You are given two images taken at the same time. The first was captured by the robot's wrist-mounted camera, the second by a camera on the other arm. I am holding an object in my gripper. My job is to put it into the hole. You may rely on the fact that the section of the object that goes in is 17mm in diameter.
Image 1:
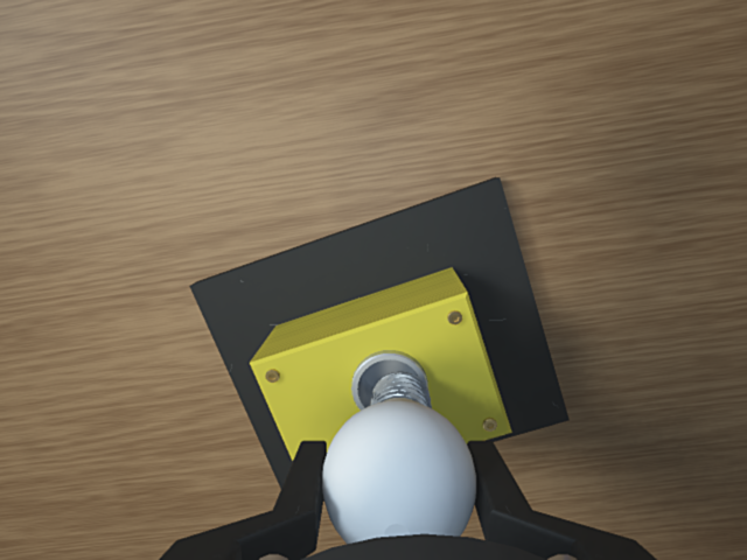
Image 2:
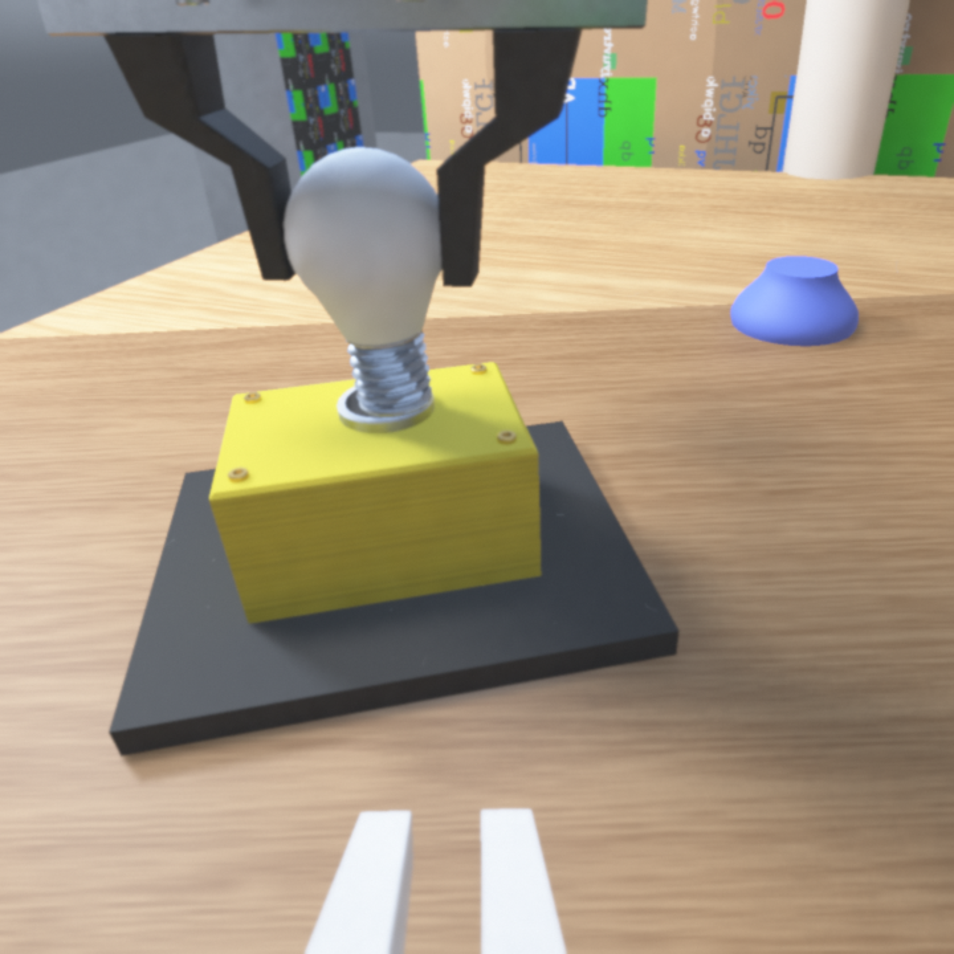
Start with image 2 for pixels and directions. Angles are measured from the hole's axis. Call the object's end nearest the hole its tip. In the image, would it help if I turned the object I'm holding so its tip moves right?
No
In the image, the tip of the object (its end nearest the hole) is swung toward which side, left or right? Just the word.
right
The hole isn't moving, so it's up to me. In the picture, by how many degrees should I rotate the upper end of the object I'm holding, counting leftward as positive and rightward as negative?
-2°
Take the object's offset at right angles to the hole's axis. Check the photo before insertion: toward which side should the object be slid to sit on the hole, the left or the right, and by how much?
The left, 2.3 mm
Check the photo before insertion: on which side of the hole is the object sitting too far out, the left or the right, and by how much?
The right, 2.3 mm
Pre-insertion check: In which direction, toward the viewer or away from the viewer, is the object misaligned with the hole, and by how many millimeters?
Toward the viewer, 3.1 mm
